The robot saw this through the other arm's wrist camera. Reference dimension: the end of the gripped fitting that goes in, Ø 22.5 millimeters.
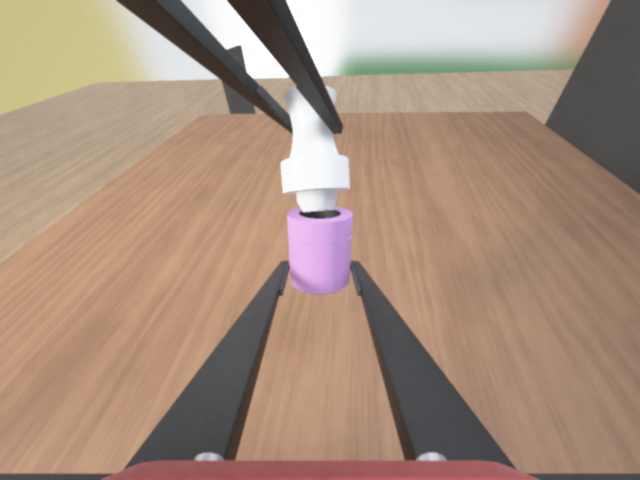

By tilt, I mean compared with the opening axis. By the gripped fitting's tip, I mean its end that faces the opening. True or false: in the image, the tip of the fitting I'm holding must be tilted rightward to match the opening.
False

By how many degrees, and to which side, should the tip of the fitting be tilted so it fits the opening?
4° to the left
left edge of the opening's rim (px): (298, 213)
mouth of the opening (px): (320, 213)
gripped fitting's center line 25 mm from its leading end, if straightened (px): (317, 164)
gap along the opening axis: 2.9 mm

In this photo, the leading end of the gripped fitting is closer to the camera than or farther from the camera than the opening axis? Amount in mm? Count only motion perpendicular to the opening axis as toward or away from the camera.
Unclear from this view: somewhere between 14.0 mm closer and 4.0 mm closer. I'd look again from closer, or from another side.
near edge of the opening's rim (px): (320, 218)
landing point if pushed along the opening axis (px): (318, 215)

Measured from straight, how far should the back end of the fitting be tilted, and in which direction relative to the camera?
15°, toward the camera

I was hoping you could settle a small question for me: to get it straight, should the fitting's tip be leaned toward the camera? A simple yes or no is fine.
No

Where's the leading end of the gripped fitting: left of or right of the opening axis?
left
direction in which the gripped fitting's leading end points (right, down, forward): [0.07, 0.99, 0.10]
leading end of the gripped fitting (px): (318, 210)
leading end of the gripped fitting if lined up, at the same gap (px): (320, 208)
